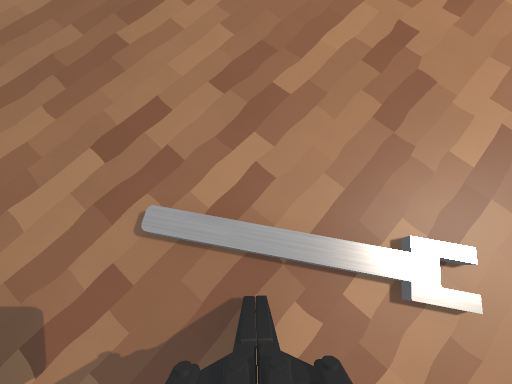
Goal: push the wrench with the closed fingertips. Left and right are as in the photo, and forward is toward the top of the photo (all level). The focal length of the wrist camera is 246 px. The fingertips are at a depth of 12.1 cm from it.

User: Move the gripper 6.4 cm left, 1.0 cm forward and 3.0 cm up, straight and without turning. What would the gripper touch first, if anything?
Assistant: Nothing

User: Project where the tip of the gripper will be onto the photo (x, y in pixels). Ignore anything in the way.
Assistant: [90, 301]

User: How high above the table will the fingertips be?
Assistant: 3.4 cm

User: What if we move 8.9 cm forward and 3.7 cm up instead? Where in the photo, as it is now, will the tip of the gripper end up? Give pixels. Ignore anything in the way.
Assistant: [256, 118]
